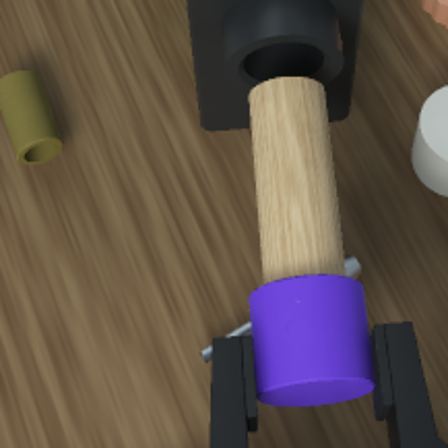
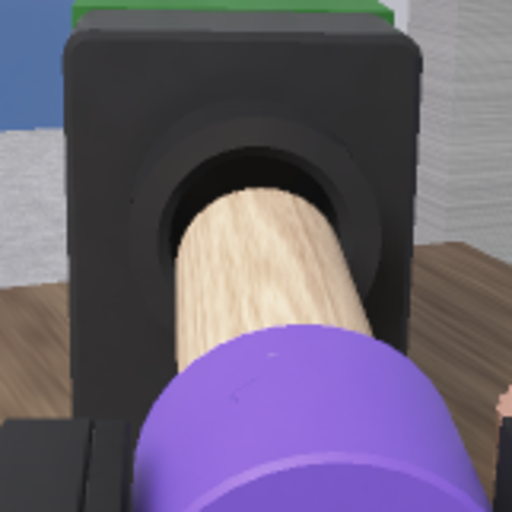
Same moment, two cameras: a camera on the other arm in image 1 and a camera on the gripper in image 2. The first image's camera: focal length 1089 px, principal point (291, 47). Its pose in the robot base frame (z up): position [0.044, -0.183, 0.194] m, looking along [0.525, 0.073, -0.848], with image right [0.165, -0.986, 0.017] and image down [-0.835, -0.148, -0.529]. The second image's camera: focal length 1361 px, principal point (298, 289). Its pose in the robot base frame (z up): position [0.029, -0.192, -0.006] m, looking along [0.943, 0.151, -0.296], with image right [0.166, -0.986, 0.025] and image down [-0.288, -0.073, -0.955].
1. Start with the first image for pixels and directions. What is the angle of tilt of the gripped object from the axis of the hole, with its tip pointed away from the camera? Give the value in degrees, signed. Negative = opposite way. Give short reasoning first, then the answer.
If it were straight, the gripped object would be seen about 61° from end-on
It's seen about 63° from end-on
Its back end leans 63 - 61 = 2° farther from the camera, so its tip points closer to the camera
So: -2

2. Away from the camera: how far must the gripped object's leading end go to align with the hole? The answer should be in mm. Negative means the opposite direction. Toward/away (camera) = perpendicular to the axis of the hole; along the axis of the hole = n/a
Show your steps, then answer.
The first image: tip at (286, 94), hole at (284, 67)
The second image: tip at (259, 268), hole at (255, 242)
Let g be the gap along the axis, d the offset away from the first image's camera, and s the offset to the right in the first image
s ≈ -0.1 mm
In the first image it looks 7.0 mm out along the axis: 0.86 g + 0.51 d = 7.0
In the second image it looks 3.0 mm out along the axis: 0.27 g + 0.95 d + 0.18 s = 3.0
Solving: g = 7.5 mm, d = 1.0 mm
So: -1.0

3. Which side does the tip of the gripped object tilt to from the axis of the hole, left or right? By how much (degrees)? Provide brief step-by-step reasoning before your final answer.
Tip at (286, 94)
50 mm back along its center line: (305, 283)
If it were straight, that would be at (307, 279)
The difference has a component of 2.2 px left
At about 4.24 px/mm, that's 2.2 / 4.24 = 0.5 mm
Its back end leans asin(0.5 / 50) = 1° that way, so its tip points right
So: 1° right
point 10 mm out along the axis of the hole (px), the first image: (287, 100)
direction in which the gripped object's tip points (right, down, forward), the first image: [-0.09, -0.87, 0.49]
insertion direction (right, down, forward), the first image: [-0.10, -0.85, 0.53]
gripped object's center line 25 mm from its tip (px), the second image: (274, 348)
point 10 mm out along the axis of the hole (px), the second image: (261, 265)
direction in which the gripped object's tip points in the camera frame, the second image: [-0.09, -0.34, 0.94]
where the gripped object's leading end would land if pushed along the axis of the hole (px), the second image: (255, 251)
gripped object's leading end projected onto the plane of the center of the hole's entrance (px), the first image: (284, 69)
